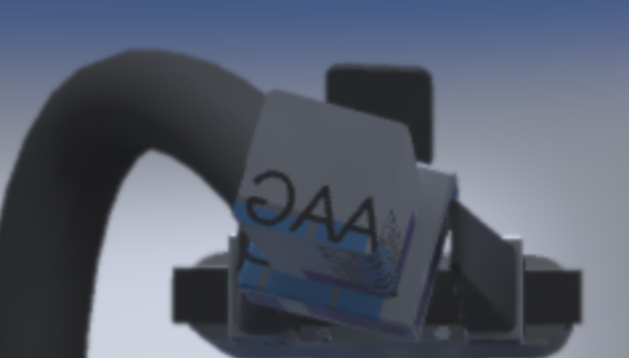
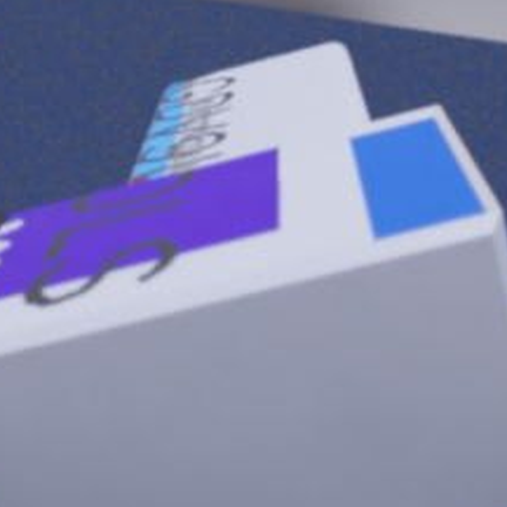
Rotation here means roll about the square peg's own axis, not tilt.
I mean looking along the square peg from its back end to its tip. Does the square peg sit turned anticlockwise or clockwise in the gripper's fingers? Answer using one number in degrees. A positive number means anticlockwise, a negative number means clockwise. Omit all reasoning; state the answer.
15

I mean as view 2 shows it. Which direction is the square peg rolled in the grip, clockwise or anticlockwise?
anticlockwise

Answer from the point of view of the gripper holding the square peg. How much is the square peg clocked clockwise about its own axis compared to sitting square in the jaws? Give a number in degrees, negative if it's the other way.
-15

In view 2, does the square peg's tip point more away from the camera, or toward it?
away

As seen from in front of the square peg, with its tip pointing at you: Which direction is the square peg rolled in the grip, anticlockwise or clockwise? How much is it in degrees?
clockwise, 15°
